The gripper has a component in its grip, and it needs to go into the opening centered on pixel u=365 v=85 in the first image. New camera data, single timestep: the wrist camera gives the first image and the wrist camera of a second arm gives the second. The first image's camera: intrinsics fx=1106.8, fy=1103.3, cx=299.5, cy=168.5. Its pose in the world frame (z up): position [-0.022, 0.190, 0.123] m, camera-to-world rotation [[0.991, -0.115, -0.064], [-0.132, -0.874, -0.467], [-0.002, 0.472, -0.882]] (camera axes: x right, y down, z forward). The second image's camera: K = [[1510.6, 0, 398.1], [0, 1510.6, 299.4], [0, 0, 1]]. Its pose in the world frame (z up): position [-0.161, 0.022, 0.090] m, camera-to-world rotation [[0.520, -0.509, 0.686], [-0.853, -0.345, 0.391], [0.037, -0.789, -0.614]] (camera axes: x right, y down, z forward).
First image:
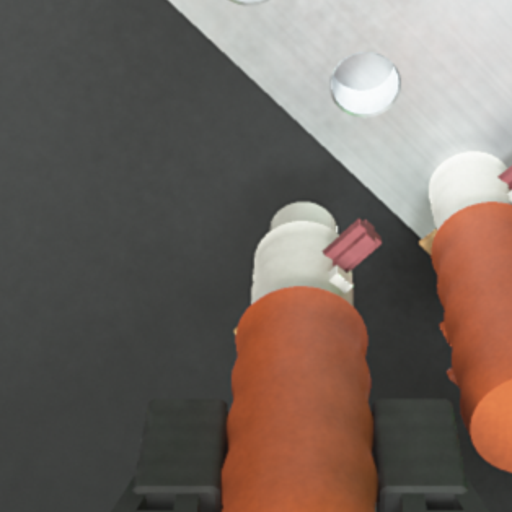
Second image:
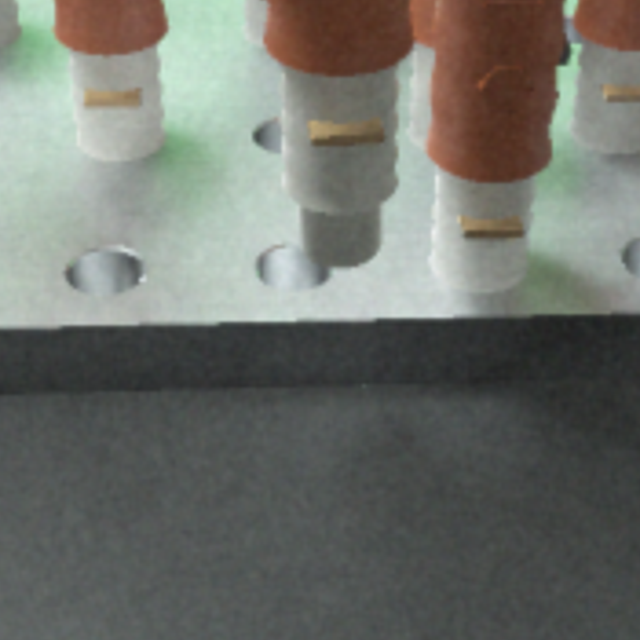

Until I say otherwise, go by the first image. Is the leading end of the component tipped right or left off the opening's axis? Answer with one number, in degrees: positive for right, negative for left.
0.4
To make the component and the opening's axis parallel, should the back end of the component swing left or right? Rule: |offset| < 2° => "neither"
neither
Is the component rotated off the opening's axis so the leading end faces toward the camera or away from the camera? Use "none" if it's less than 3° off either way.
none
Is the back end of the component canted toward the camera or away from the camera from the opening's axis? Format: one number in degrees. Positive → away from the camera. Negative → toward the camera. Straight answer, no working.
-1.0
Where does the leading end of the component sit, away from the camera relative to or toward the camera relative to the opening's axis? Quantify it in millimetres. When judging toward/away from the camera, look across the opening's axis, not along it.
Away, 15.9 mm
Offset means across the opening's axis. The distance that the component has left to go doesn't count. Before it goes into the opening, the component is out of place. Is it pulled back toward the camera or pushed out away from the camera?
Pushed out
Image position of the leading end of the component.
(303, 229)
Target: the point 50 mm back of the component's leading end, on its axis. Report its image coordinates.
(299, 456)
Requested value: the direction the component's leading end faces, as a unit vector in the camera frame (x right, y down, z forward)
[0.01, -0.46, 0.89]
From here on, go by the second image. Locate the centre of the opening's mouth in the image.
(294, 266)
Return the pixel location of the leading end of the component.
(340, 245)
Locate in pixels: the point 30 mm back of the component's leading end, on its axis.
(339, 27)
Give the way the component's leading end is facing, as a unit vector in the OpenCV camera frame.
[-0.02, 0.79, 0.61]
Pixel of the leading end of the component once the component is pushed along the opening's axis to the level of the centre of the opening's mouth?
(338, 350)
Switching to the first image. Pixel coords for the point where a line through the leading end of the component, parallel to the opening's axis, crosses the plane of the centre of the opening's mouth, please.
(303, 176)
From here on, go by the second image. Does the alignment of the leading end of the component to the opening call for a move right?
No
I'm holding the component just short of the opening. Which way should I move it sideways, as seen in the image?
Left.
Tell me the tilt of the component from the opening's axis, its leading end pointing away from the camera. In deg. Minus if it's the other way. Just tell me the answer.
-0.3
